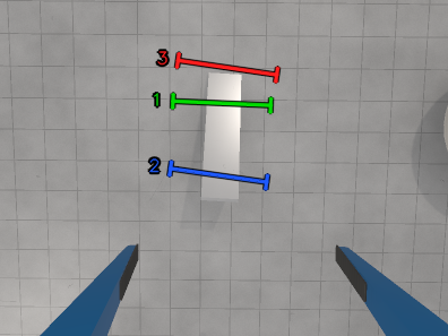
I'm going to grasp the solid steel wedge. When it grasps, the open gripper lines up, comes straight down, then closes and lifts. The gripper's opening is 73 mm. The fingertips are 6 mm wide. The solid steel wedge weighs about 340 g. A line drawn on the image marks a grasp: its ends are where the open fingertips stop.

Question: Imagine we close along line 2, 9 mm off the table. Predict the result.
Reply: It's held firmly, and lifts cleanly.
